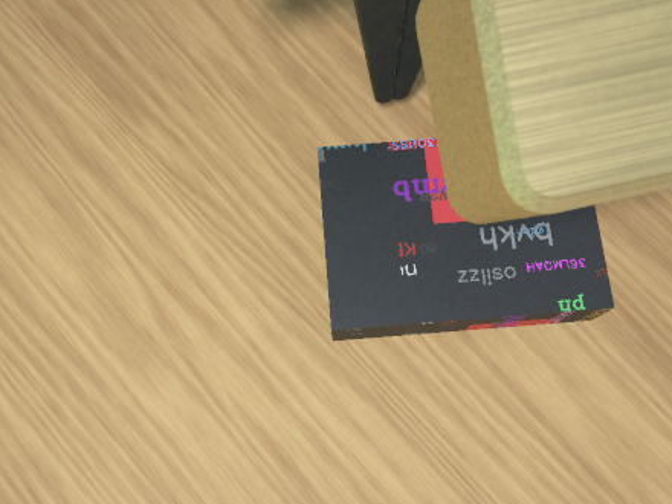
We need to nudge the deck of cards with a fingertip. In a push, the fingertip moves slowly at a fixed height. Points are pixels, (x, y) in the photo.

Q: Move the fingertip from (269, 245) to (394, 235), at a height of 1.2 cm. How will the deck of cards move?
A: It slides along with almost no turn.
